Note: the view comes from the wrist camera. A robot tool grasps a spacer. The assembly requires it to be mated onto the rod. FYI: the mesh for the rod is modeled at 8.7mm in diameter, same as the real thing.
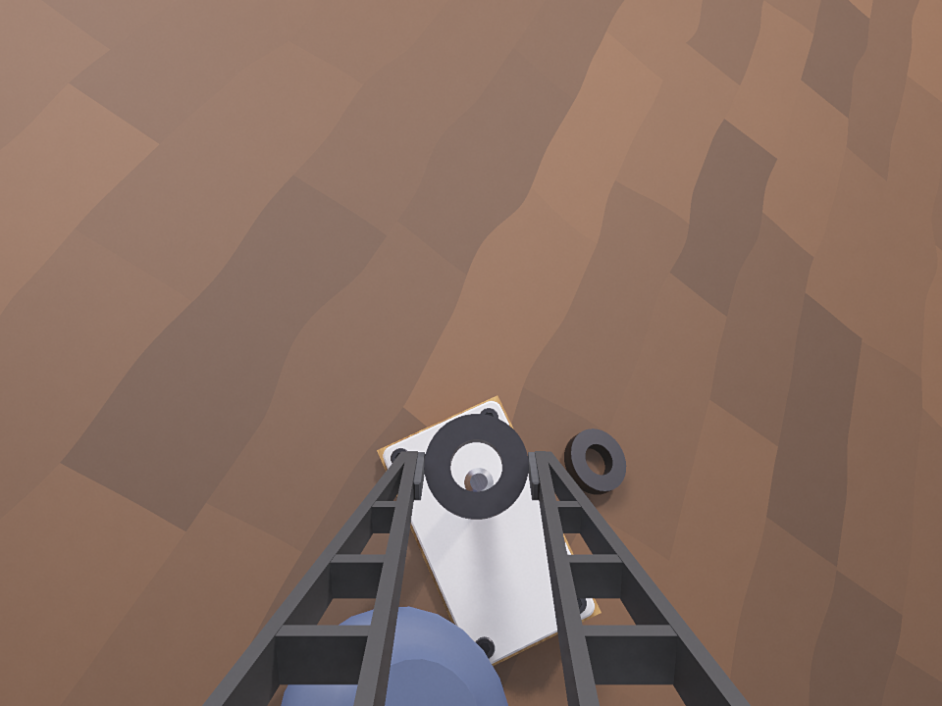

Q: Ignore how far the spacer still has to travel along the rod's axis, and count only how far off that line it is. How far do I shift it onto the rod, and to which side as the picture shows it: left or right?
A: 0.7 mm to the right
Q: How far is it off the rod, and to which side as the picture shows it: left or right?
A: 0.7 mm to the left
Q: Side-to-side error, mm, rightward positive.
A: -0.7 mm
